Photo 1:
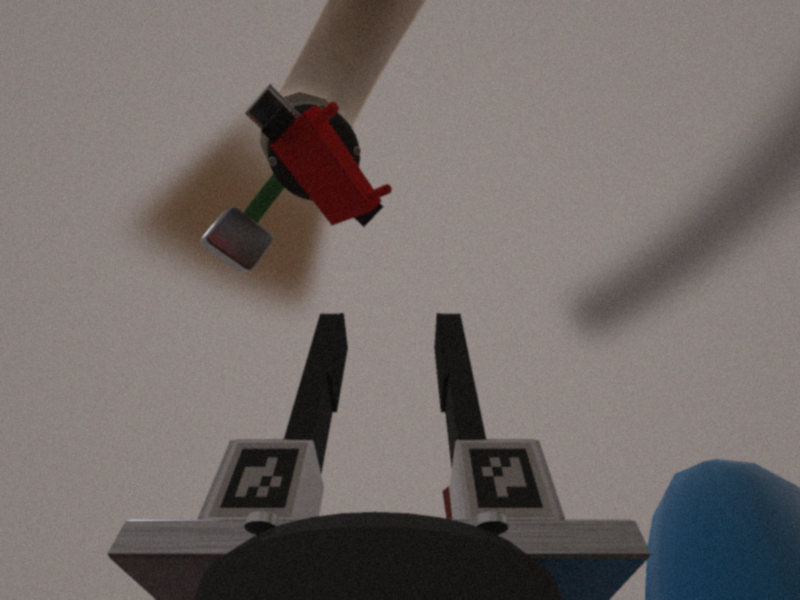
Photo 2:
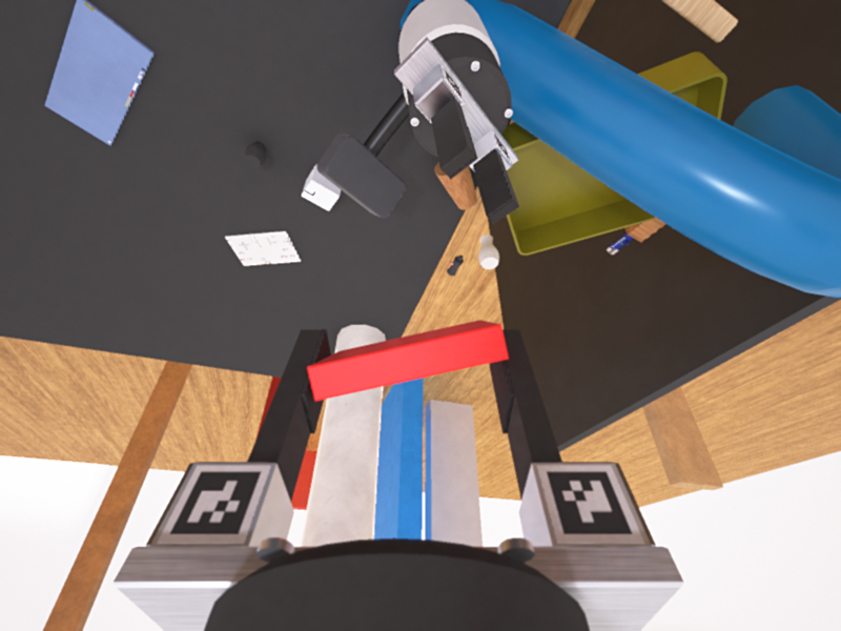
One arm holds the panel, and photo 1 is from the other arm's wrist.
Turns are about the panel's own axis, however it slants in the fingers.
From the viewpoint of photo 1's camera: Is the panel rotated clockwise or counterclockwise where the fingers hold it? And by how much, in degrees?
12° clockwise
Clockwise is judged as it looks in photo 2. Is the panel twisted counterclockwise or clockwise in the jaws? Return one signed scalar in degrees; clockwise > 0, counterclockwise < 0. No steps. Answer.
-12
